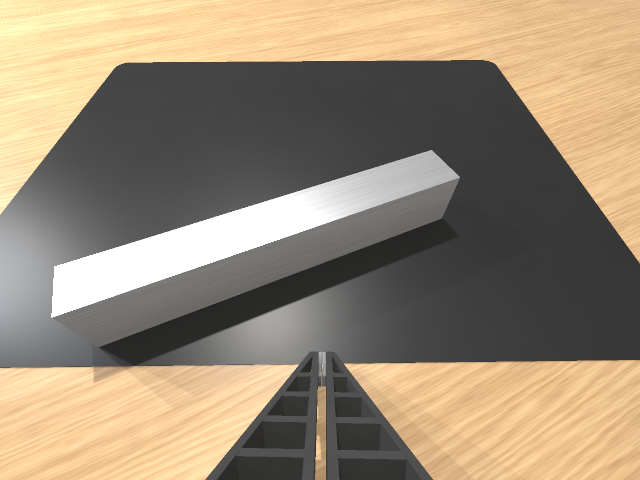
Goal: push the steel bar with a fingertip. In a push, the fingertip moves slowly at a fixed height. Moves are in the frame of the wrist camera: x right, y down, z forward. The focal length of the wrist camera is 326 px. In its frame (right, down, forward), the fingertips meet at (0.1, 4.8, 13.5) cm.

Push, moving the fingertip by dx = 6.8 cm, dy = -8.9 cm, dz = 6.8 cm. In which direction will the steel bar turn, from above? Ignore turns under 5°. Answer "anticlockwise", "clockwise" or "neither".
anticlockwise

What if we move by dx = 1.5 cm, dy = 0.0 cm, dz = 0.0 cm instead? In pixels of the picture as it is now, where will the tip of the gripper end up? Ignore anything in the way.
(357, 356)

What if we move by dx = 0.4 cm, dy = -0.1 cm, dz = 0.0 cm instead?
(332, 354)

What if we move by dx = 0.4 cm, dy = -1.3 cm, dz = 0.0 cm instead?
(332, 325)
